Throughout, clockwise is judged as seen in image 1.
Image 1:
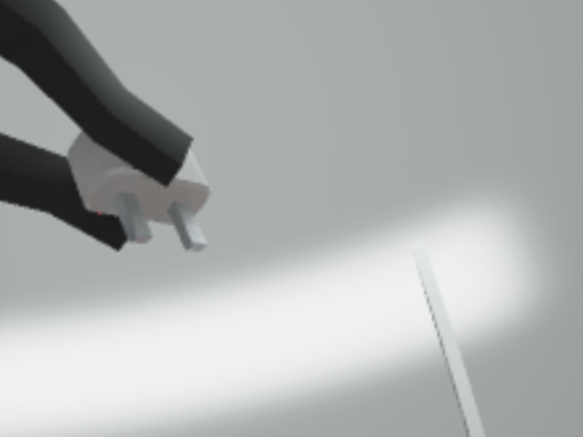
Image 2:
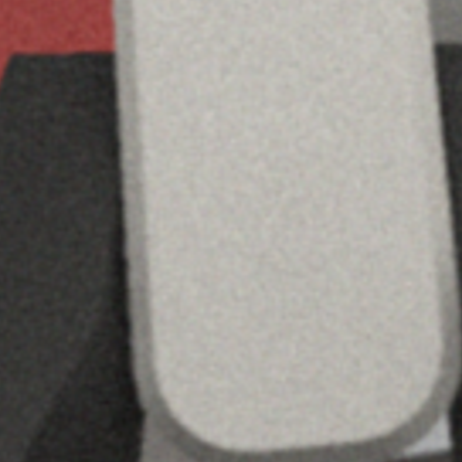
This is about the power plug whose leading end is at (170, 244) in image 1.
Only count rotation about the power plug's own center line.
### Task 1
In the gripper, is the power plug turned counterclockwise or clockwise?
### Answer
clockwise
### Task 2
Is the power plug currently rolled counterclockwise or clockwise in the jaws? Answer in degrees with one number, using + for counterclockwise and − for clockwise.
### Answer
-3
